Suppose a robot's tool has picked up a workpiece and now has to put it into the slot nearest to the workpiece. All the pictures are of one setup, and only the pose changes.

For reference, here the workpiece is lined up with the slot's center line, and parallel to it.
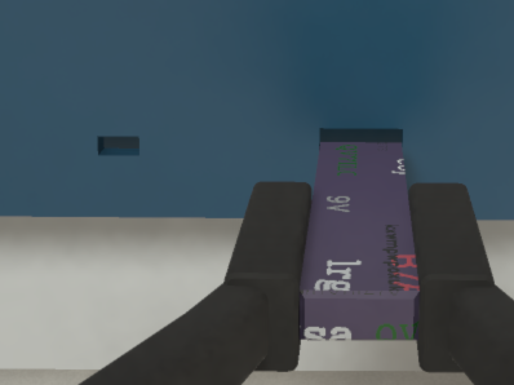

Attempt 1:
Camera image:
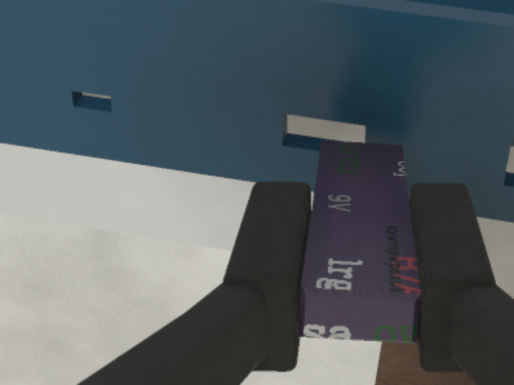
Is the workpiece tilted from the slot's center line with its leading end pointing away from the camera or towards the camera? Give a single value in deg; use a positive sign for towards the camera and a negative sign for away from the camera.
-21
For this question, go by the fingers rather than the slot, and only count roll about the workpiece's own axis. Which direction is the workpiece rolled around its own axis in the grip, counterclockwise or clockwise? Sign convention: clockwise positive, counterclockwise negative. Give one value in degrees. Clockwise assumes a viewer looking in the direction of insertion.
+3
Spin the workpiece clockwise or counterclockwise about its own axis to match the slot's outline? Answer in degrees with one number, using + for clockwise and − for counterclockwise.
+1
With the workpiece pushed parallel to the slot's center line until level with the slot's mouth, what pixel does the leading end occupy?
[364, 141]

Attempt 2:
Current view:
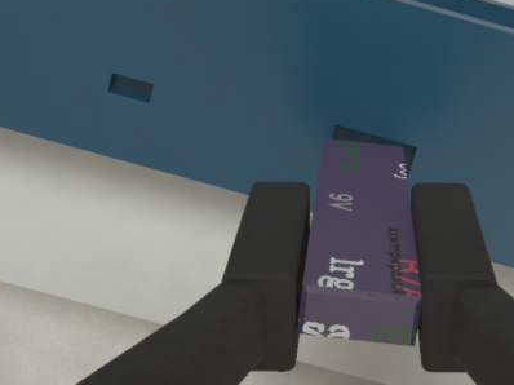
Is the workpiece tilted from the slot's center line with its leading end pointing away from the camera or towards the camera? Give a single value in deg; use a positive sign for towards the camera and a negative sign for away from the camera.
-2
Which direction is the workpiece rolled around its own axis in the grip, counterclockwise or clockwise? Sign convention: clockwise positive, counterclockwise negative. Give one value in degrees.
+6
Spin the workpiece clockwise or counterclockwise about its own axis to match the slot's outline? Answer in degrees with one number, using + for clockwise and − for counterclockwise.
+9
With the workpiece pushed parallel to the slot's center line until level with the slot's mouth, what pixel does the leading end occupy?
[361, 154]

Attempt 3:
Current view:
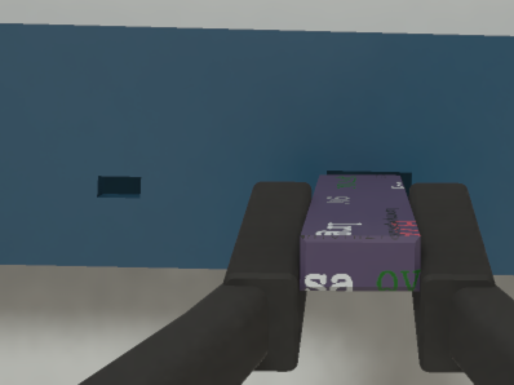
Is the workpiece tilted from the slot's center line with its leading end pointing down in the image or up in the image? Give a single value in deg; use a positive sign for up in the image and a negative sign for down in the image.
0
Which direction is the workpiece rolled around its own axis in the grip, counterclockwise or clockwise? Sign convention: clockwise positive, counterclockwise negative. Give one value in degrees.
0
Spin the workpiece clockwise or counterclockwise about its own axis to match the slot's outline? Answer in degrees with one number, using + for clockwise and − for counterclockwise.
+1
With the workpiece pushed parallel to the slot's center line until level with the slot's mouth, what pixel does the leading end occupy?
[359, 192]

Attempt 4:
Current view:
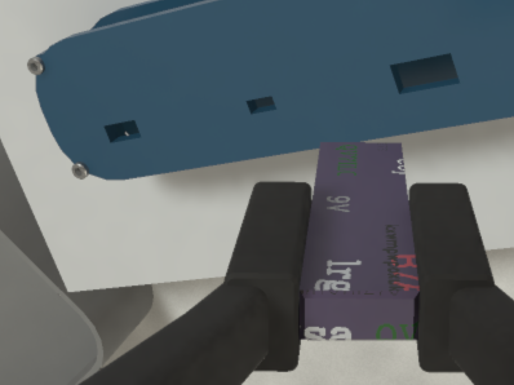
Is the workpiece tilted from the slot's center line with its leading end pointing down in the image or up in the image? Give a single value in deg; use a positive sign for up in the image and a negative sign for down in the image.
-8
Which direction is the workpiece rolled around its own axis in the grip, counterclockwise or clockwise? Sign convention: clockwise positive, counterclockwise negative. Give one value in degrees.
0
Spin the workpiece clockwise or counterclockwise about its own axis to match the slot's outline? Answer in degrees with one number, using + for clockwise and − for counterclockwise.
-18
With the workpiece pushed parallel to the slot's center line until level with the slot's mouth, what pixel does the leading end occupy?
[430, 58]

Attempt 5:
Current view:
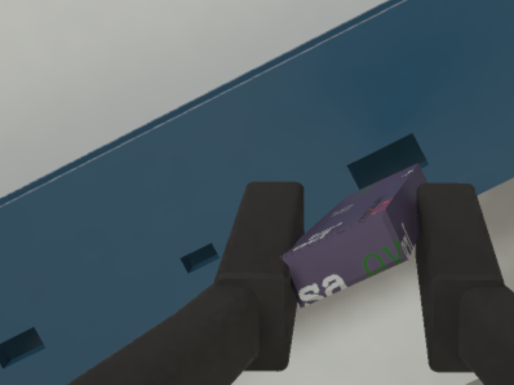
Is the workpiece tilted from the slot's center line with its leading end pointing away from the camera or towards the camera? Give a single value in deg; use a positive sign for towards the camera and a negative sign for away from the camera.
-9
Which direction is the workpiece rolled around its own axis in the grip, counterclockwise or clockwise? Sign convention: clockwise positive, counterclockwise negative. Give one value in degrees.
-26
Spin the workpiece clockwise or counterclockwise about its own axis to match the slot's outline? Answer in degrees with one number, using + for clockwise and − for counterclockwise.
-1
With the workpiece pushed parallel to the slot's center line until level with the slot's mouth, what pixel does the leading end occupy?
[392, 158]
